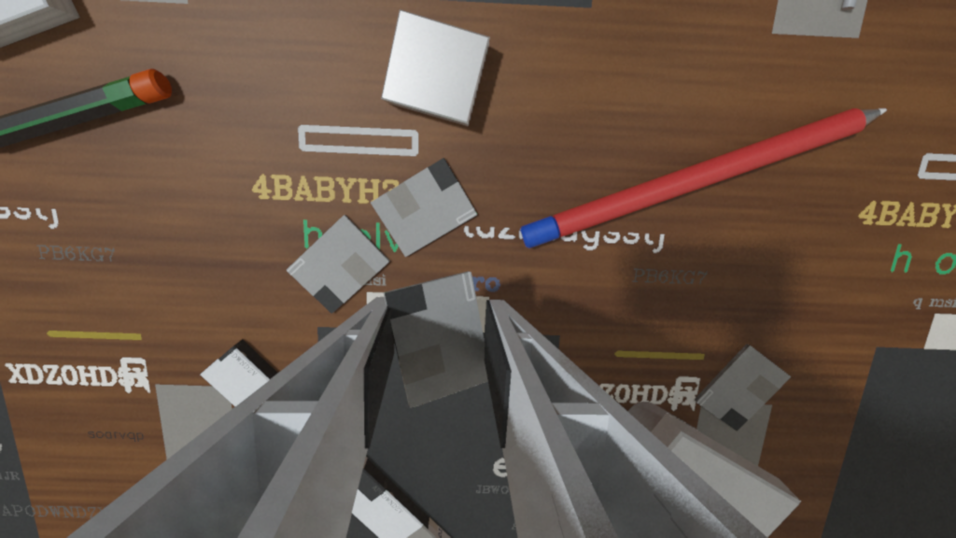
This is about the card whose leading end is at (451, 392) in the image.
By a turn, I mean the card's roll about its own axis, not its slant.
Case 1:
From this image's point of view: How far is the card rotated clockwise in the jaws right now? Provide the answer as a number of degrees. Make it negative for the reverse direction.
-17
